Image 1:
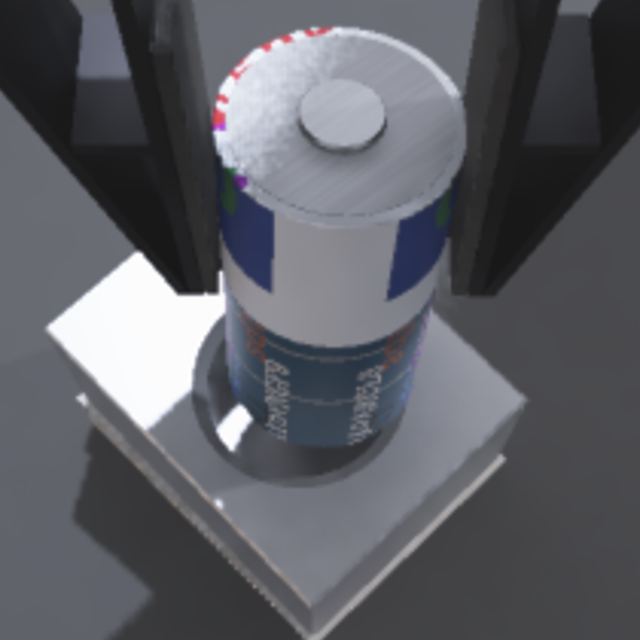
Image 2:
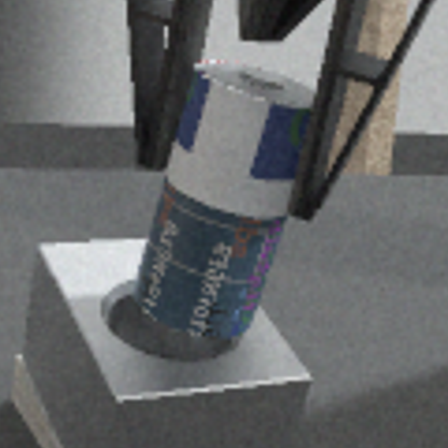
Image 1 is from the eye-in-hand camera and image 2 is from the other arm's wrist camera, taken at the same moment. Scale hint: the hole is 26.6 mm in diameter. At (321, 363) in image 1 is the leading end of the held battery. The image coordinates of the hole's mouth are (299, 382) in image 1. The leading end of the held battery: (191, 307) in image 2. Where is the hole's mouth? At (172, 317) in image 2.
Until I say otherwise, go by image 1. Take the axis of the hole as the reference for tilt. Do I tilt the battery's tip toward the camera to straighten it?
No.

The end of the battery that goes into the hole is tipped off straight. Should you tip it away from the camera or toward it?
away

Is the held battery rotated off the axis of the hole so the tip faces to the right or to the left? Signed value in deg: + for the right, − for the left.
-3

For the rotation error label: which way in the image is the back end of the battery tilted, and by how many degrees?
Right, 3°

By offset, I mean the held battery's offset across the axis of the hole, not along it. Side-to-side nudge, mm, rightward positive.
-3.2 mm

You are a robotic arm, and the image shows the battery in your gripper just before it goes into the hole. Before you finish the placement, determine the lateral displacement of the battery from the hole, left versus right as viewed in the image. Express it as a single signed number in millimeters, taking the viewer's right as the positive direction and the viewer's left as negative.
+3.2 mm

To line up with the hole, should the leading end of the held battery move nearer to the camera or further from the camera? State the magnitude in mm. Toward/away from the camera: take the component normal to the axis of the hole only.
Nearer, 1.7 mm

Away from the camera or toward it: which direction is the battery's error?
Away from the camera.

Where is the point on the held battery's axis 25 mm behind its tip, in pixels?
(330, 261)

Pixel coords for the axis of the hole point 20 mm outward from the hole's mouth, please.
(296, 329)

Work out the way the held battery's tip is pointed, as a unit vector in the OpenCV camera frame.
[-0.05, 0.45, 0.89]

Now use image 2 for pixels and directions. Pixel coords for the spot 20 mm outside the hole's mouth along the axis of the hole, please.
(189, 235)

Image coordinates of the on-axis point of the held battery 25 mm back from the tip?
(225, 198)

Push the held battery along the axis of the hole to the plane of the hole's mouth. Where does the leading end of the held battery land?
(189, 318)

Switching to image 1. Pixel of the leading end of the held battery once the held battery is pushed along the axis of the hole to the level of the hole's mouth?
(321, 370)
